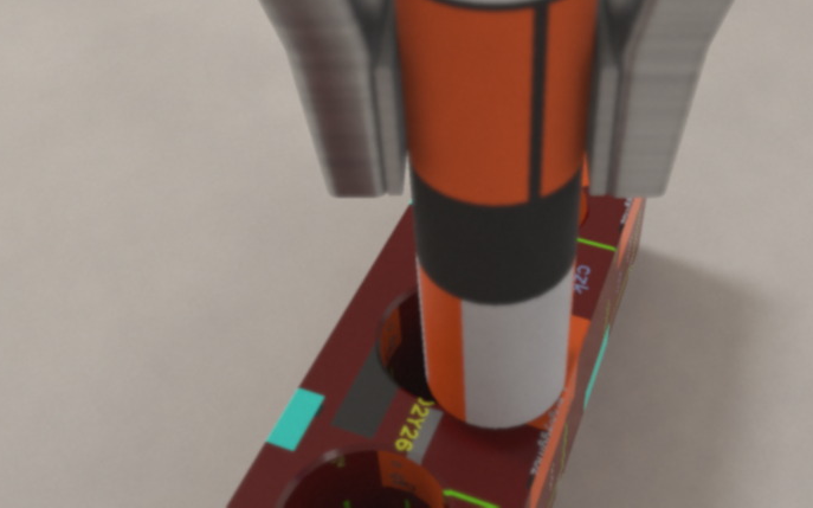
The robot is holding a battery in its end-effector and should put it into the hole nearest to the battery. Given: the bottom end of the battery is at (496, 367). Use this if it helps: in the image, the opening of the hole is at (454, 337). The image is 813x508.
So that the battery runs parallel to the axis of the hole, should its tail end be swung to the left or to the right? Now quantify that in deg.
right, 0.4°
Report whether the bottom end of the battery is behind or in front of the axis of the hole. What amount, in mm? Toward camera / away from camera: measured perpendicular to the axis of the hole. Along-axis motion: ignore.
in front, 8 mm
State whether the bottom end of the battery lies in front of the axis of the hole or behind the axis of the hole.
in front
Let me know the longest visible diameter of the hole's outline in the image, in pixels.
150 px
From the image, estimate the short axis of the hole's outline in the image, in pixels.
121 px
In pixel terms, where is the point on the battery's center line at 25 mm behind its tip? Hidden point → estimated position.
(496, 254)
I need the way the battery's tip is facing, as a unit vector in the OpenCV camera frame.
[0.01, 0.75, 0.66]
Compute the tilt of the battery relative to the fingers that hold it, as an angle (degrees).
0.0°
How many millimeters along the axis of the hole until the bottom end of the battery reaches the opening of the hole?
3 mm
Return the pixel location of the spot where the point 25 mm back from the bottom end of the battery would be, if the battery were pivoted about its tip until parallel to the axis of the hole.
(497, 254)
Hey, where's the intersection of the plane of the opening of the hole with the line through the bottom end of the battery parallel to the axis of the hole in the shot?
(496, 379)
